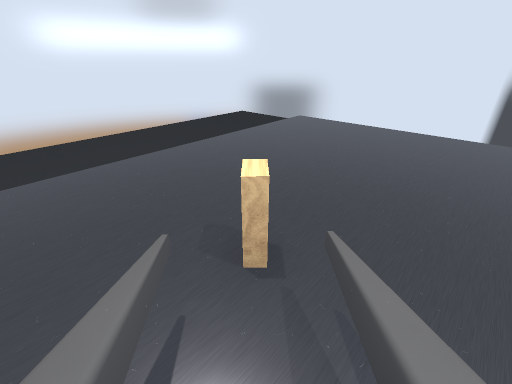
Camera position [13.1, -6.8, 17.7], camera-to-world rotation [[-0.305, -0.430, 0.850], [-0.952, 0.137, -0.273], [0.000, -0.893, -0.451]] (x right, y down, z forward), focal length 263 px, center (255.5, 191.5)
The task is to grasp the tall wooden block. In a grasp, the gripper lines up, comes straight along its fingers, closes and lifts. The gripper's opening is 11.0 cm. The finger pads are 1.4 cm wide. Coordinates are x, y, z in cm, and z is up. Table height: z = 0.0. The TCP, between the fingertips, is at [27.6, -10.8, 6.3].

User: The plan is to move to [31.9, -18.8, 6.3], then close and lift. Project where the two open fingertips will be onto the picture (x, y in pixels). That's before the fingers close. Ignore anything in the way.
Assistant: [258, 197] and [375, 195]

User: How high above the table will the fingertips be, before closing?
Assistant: 6.3 cm

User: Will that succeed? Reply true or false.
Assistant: false

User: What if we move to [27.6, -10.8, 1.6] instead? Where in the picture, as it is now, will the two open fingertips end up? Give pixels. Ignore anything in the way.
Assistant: [178, 289] and [318, 285]

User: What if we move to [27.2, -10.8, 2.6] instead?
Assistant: [177, 284] and [322, 280]

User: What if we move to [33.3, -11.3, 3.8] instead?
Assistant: [177, 226] and [294, 223]

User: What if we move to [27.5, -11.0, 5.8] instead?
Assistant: [173, 247] and [327, 243]

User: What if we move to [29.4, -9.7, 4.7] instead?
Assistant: [156, 246] and [297, 243]

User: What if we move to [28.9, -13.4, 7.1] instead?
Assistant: [202, 215] and [345, 212]

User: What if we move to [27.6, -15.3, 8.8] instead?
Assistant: [230, 199] and [384, 197]

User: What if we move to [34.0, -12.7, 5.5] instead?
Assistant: [189, 204] and [305, 202]
